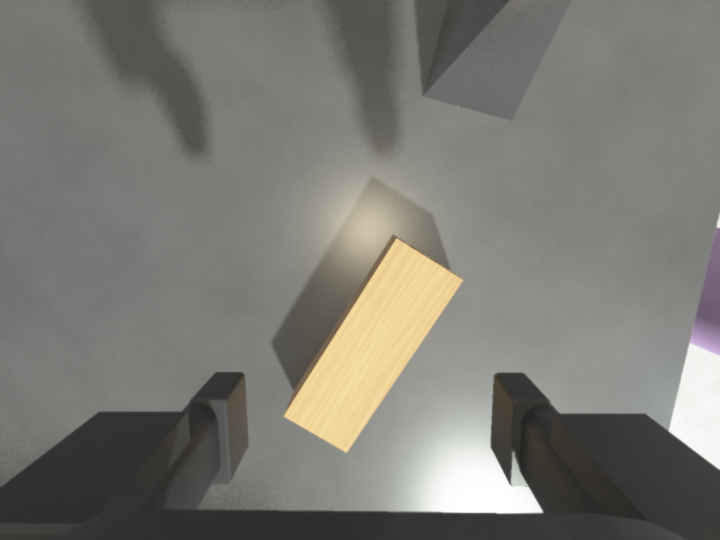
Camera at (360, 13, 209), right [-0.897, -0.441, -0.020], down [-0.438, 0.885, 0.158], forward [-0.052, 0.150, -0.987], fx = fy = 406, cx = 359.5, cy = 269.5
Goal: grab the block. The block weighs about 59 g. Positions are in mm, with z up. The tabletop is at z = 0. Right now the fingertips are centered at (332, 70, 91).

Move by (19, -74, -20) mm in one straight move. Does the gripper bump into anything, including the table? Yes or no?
No

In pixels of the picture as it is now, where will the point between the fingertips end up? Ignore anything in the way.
(416, 168)
